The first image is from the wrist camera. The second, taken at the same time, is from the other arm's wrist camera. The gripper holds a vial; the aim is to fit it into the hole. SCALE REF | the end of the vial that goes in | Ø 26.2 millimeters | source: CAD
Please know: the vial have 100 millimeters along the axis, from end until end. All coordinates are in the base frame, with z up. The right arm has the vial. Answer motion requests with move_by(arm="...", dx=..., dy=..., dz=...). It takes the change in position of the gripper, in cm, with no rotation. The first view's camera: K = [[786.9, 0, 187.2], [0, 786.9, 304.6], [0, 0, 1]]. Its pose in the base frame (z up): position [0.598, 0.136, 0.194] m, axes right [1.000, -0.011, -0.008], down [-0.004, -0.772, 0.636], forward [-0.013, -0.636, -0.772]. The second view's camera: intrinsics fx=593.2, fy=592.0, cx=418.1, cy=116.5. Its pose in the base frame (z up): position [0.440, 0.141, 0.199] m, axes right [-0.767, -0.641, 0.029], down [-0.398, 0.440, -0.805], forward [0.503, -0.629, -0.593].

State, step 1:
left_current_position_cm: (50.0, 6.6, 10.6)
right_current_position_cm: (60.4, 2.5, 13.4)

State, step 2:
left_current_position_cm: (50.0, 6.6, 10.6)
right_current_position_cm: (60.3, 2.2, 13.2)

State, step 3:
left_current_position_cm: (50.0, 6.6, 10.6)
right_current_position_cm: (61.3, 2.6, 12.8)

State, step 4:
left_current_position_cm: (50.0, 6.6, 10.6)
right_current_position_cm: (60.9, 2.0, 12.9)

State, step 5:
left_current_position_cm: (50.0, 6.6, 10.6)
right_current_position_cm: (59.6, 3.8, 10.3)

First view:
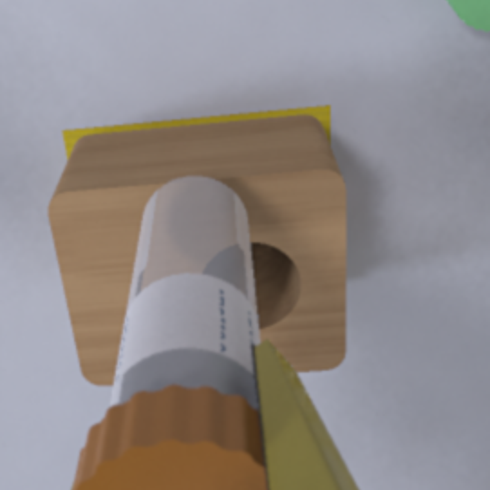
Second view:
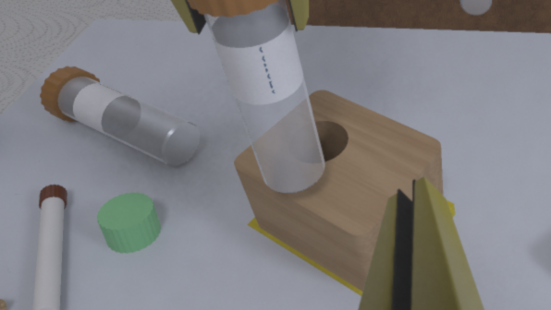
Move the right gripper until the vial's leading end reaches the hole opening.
move_by(arm="right", dx=1.5, dy=-2.7, dz=-0.8)
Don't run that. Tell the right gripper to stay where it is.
move_by(arm="right", dx=0.0, dy=0.0, dz=0.0)
